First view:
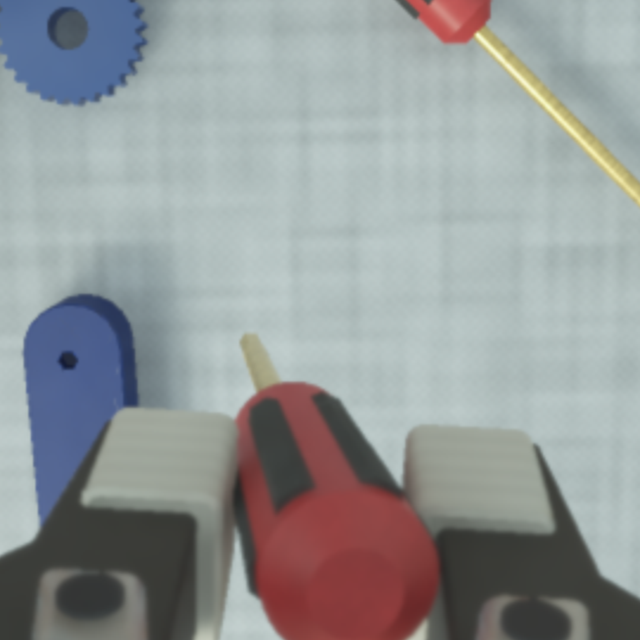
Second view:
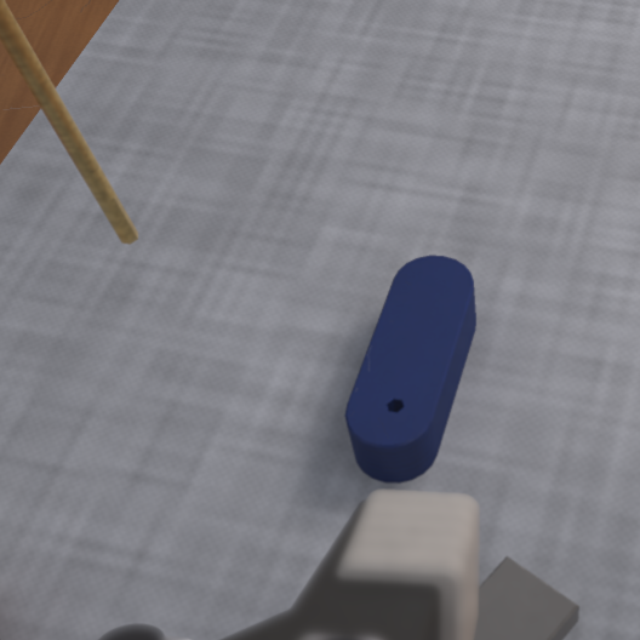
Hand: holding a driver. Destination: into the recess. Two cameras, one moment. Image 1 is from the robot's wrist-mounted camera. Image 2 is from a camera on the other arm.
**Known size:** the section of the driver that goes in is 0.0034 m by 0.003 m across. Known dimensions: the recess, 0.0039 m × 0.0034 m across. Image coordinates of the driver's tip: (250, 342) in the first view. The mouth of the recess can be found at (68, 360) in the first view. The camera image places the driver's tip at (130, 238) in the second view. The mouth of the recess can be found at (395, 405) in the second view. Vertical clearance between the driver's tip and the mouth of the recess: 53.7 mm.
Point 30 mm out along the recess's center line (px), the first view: (30, 392)
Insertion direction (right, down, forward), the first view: [0.04, -0.19, 0.98]
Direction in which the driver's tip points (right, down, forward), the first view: [-0.09, -0.19, 0.98]
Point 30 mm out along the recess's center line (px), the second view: (378, 315)
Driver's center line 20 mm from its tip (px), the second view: (78, 149)
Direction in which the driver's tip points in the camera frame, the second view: [0.13, 0.56, 0.81]
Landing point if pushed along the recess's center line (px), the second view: (205, 414)
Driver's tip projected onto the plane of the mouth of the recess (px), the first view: (269, 295)
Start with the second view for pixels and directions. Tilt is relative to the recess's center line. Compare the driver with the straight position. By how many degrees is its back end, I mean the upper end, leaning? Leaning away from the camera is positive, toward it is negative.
+4°
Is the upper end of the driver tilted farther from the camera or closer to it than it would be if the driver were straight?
farther
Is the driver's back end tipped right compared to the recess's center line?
No
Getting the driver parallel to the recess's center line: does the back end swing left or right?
Right
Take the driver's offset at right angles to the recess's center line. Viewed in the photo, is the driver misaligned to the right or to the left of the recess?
Left
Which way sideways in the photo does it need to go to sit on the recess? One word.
right
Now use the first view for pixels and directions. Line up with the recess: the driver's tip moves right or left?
Left
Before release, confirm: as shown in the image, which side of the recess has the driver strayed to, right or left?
Right
